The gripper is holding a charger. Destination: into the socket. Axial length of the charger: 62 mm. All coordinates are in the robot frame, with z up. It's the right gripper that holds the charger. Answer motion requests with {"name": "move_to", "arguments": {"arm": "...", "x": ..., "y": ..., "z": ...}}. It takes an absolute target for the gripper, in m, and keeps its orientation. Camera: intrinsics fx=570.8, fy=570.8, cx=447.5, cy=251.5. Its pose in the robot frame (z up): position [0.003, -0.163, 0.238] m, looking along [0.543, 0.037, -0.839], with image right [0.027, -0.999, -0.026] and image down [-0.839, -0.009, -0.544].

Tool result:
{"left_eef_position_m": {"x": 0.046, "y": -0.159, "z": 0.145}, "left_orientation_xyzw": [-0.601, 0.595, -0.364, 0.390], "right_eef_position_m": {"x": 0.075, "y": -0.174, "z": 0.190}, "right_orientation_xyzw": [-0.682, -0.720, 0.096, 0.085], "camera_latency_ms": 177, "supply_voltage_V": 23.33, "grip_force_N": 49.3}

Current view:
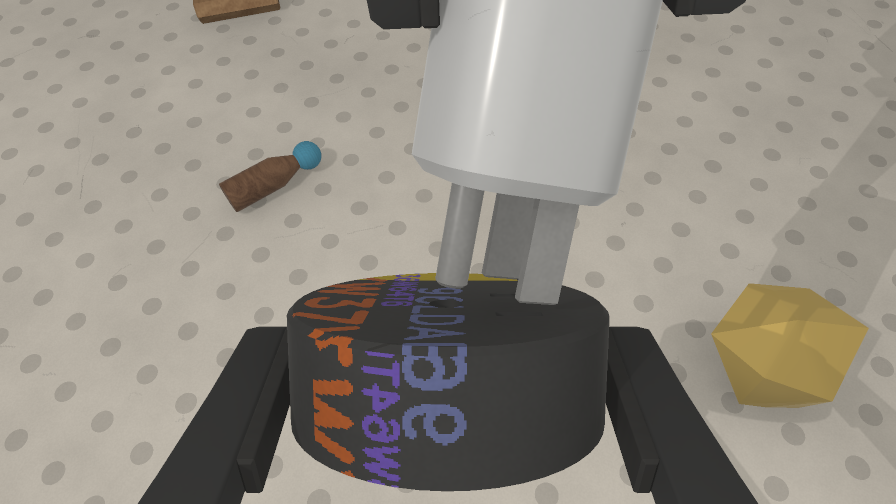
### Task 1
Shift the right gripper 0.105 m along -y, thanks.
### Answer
{"name": "move_to", "arguments": {"arm": "right", "x": 0.075, "y": -0.279, "z": 0.190}}
